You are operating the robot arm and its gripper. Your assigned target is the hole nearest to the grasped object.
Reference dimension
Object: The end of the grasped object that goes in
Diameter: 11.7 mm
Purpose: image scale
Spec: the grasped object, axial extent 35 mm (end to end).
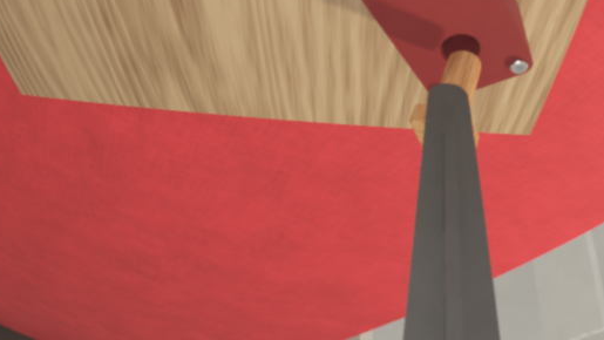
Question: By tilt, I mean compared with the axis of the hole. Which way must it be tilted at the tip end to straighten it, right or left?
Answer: left
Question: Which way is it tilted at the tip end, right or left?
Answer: right
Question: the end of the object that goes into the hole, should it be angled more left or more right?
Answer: left
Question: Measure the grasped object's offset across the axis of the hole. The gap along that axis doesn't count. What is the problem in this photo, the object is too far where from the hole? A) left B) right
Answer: B
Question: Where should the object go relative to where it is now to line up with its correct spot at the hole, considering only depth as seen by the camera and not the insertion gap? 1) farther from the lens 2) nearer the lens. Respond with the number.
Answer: 2
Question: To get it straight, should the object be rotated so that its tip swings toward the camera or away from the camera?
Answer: Toward the camera
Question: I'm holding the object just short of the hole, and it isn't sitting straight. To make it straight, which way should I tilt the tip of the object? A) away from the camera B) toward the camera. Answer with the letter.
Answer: B
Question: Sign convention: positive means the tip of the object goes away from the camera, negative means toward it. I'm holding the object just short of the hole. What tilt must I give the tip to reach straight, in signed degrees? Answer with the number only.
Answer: -5
